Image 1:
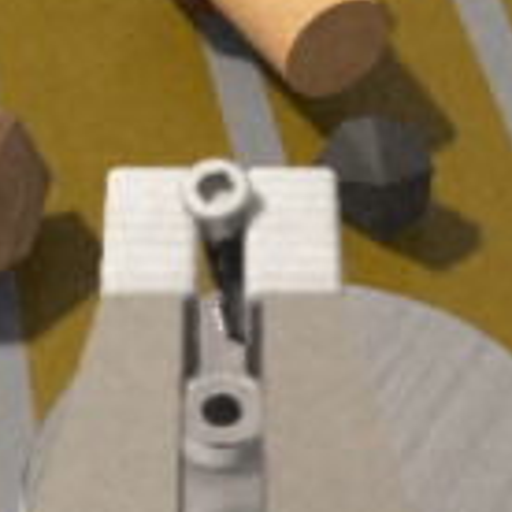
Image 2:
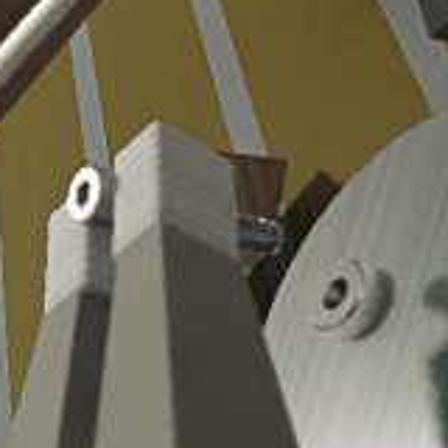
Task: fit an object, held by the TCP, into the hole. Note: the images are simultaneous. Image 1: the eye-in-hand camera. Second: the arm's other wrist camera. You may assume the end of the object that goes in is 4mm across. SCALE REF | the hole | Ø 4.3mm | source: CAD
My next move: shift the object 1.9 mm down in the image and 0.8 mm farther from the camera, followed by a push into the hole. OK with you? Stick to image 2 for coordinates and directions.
Not yet. Tilt the object's back end 13° up in the image and 8° farther from the camera, pivoting on its tip. Then make that move, and guide it straight in.
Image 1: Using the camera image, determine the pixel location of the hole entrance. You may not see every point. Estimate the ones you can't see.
[221, 410]
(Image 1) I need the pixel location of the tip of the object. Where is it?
[242, 327]
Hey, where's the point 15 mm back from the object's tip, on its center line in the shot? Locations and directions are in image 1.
[227, 252]
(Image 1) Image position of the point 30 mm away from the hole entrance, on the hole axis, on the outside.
[221, 198]
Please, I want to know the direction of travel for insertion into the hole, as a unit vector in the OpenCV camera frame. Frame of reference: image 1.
[0.00, 0.68, 0.74]
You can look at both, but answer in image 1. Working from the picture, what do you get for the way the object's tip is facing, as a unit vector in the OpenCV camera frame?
[0.10, 0.47, 0.88]
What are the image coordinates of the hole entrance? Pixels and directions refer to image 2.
[335, 293]
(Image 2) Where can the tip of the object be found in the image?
[272, 239]
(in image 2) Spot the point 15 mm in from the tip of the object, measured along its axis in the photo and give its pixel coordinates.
[167, 214]
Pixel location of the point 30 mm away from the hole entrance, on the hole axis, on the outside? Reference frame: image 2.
[139, 181]
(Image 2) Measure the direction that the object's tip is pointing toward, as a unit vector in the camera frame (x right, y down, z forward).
[0.81, 0.18, 0.56]
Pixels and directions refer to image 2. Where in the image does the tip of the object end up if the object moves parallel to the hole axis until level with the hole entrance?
[346, 282]
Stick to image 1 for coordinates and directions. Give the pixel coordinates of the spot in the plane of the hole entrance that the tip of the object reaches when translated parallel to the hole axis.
[241, 405]
